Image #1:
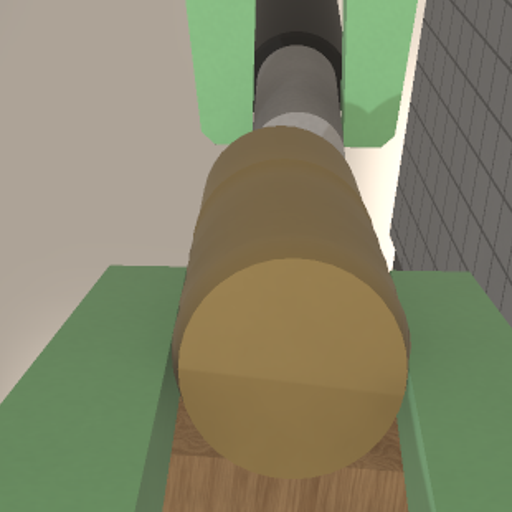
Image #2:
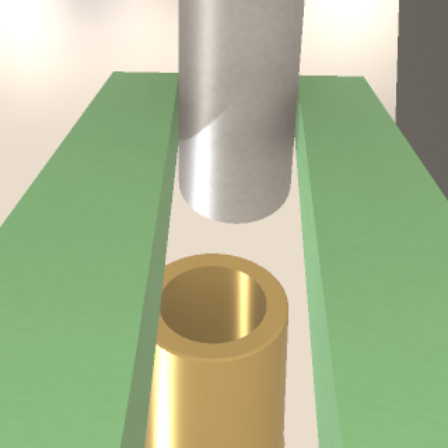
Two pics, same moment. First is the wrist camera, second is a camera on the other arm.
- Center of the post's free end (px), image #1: [297, 157]
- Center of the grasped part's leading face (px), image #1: [280, 201]
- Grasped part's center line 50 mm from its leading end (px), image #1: [289, 319]
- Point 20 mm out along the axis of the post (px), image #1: [298, 208]
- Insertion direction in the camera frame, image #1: [0.04, -0.28, 0.96]
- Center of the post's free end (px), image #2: [234, 181]
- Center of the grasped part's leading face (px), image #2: [212, 303]
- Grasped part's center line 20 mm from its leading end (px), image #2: [212, 418]
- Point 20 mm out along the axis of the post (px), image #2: [230, 294]
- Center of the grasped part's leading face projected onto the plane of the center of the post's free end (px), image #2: [215, 187]
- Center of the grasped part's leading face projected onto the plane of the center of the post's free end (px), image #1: [281, 149]

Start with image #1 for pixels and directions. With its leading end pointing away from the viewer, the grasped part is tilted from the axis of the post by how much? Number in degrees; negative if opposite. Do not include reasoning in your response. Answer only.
+8.2

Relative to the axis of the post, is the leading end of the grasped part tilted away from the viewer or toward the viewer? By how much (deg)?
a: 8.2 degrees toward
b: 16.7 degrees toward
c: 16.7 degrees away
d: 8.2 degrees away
d

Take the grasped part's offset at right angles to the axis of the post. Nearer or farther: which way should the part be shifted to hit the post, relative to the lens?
Farther

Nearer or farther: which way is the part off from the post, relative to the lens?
Nearer

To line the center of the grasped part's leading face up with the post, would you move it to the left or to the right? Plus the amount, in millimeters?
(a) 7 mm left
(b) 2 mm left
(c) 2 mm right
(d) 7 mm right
c

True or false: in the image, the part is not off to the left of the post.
False

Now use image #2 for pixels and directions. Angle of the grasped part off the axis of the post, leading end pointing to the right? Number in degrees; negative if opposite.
-1.1
